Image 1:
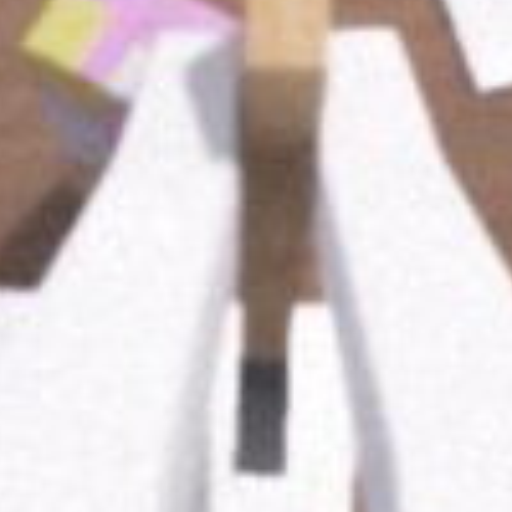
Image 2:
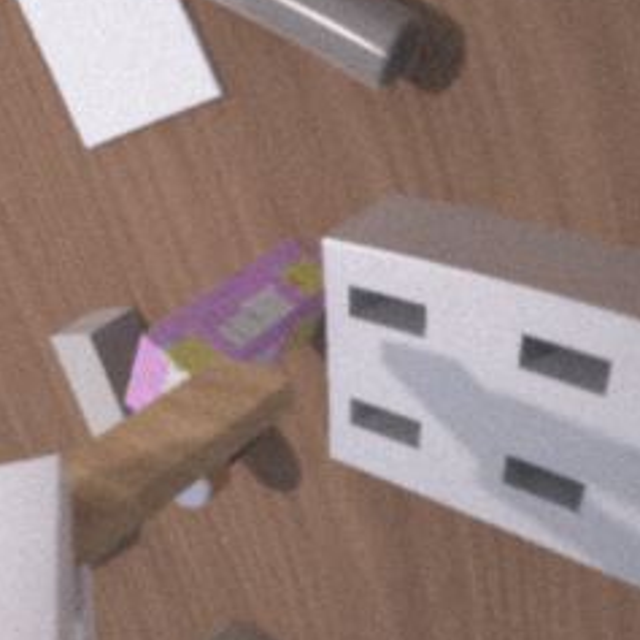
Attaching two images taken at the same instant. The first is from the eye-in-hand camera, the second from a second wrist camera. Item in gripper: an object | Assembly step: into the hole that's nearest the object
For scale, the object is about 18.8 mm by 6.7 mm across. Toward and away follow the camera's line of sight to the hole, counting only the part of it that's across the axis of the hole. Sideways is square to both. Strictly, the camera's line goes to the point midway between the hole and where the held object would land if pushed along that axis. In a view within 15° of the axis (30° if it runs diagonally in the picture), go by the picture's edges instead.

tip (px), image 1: (264, 288)
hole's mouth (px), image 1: (262, 411)
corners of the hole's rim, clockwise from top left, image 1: (237, 344), (293, 347), (287, 478), (230, 476)
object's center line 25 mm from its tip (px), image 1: (268, 223)
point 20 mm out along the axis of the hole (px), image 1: (260, 384)
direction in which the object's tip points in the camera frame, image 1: [-0.01, 0.47, 0.88]
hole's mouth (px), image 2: (386, 311)
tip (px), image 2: (257, 380)
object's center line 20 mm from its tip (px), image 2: (192, 426)
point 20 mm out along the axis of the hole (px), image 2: (342, 349)
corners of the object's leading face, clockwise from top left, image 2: (221, 355), (293, 377), (295, 406), (225, 382)
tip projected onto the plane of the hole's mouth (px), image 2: (355, 301)
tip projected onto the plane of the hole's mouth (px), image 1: (266, 357)
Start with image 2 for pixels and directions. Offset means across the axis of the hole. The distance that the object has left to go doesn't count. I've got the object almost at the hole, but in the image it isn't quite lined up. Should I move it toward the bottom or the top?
bottom
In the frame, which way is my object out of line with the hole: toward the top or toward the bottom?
top
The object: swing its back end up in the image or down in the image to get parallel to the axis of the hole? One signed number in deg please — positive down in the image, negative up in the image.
3
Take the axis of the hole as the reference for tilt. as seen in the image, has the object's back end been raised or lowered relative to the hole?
it's been raised.
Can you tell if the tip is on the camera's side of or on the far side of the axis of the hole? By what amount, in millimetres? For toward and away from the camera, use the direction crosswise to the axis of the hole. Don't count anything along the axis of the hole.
5.7 mm to the far side
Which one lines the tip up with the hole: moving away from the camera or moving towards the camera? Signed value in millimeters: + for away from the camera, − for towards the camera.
-5.7
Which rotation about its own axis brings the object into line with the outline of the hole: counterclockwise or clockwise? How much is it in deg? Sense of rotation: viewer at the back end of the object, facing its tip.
2 degrees clockwise
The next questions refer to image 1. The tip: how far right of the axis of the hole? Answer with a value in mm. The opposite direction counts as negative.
0.7
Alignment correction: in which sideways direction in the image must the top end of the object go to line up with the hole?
Left
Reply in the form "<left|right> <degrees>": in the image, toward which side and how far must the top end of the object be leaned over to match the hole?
left 2
